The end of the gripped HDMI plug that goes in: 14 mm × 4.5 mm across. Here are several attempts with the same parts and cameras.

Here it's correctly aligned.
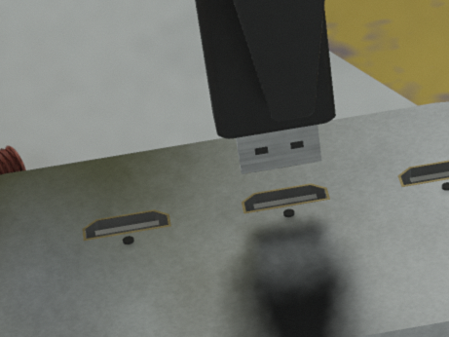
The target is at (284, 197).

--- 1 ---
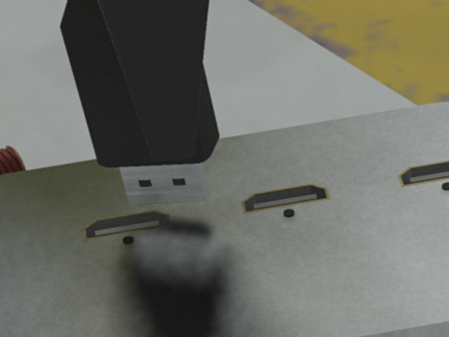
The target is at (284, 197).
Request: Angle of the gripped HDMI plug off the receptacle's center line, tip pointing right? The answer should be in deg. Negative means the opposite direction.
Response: 3.6
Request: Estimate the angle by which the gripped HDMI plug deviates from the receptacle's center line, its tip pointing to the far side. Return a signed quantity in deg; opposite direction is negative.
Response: -4.4
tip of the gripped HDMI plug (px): (170, 196)
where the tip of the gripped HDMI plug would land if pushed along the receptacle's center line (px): (173, 211)

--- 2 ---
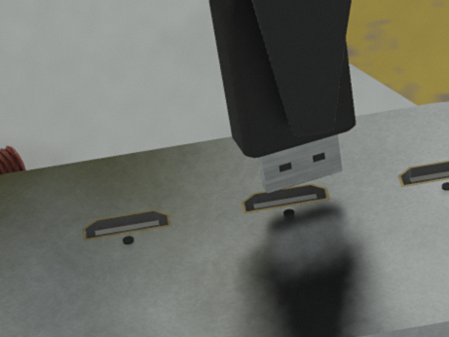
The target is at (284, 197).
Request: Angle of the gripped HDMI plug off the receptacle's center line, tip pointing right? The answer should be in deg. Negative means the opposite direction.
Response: 1.1
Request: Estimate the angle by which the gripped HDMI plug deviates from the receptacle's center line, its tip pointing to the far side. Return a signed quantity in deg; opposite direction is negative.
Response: -1.9
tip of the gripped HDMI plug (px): (300, 177)
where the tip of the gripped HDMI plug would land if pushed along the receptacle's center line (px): (303, 196)

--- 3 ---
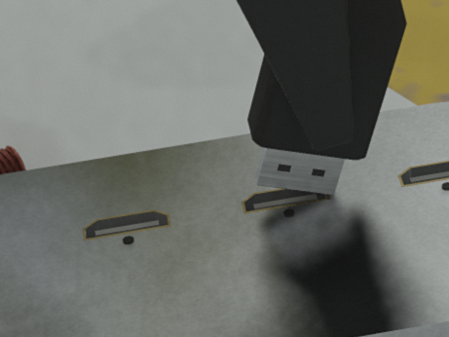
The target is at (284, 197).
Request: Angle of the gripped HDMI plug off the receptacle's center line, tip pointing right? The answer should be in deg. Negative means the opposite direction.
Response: -19.8
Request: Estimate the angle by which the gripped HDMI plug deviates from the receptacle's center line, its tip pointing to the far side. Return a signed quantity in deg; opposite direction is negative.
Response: -1.6
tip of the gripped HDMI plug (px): (293, 184)
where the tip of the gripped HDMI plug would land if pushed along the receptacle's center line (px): (295, 195)

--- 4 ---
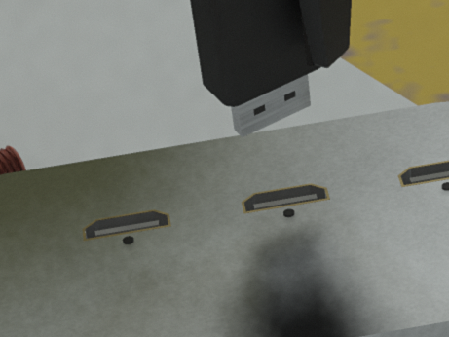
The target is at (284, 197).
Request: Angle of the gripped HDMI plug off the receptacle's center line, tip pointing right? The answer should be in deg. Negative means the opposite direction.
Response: -0.6
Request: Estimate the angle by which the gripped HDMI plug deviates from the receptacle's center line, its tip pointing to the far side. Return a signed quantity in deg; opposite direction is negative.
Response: 7.1
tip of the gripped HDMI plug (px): (270, 116)
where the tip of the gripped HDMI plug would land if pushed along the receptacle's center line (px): (278, 183)
